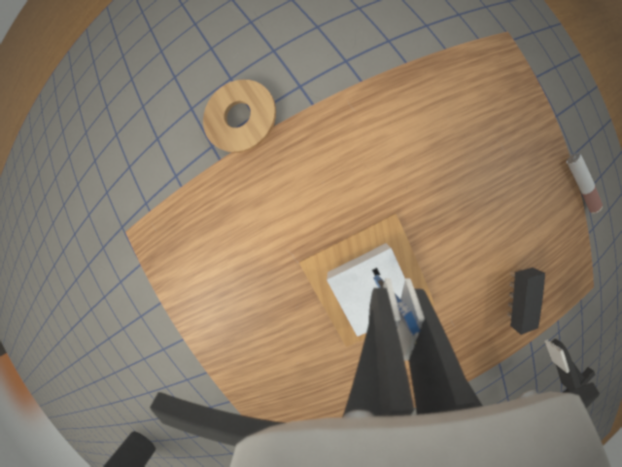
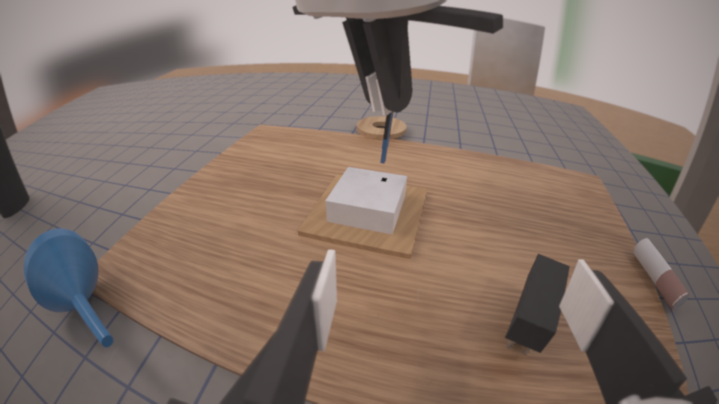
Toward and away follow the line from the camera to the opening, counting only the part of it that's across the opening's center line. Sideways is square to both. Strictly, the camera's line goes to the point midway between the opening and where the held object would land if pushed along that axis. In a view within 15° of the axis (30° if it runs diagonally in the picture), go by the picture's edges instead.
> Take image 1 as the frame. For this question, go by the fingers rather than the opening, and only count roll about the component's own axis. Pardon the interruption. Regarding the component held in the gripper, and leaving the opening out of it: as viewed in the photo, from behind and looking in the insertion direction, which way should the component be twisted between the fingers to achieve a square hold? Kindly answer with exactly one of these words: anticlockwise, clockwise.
clockwise
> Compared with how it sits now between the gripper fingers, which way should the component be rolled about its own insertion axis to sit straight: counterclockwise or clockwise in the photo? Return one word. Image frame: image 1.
clockwise
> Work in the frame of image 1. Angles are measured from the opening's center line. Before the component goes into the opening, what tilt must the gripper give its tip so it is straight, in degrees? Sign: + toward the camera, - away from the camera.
+5°
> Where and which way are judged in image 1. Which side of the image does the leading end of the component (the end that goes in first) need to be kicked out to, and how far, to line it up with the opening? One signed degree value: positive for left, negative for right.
-4°
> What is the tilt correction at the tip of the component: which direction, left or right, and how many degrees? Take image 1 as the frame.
Right, 4°
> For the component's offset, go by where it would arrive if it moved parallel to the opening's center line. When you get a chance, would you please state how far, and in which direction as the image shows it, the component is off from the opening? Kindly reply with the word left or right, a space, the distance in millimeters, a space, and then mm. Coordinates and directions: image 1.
left 1.3 mm
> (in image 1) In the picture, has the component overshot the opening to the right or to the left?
It has overshot to the left.
